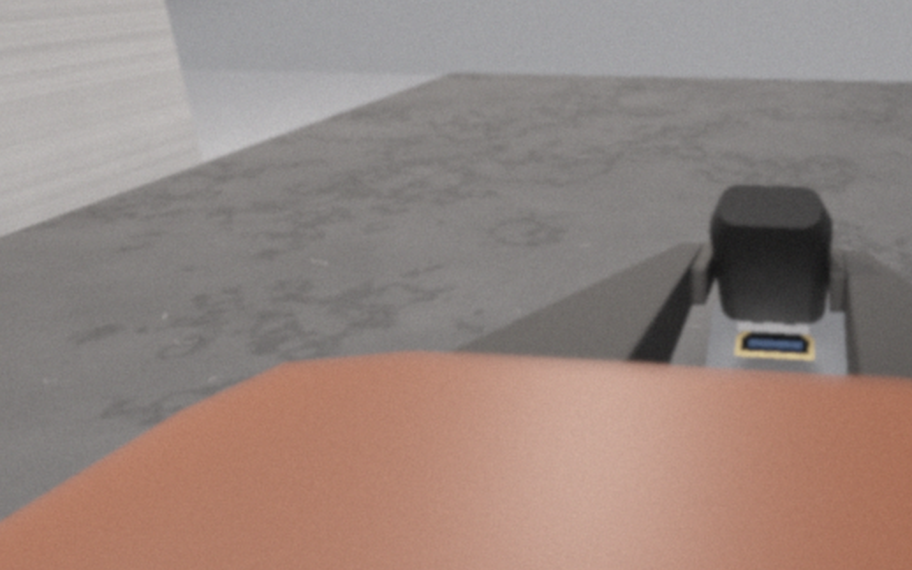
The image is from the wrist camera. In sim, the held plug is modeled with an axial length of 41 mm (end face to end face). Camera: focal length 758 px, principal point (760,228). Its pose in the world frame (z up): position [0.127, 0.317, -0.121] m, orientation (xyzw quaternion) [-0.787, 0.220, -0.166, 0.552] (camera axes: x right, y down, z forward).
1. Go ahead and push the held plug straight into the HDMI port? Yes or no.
Yes. It's lined up and straight, so slide it straight in.
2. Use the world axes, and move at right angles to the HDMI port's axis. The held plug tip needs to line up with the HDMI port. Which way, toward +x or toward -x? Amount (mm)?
0.0 mm
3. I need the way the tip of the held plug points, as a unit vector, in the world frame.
[0.36, 0.48, -0.80]
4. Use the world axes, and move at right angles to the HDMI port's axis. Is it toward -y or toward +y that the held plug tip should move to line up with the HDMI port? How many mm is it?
0.1 mm -y
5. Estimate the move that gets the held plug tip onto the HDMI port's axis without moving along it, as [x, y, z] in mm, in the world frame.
[0.0, -0.1, 0.0]
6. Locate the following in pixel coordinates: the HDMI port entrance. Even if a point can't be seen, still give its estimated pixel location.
(775,342)
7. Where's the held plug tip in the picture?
(774,322)
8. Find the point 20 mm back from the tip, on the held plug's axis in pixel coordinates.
(772,272)
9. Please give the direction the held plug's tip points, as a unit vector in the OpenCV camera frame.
[0.03, 0.55, 0.83]
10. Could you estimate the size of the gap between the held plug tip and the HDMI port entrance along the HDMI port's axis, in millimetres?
9.1
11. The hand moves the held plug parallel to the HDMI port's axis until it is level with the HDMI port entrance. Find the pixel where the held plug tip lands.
(775,342)
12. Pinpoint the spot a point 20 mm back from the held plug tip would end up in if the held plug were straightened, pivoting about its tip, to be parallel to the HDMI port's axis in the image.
(772,272)
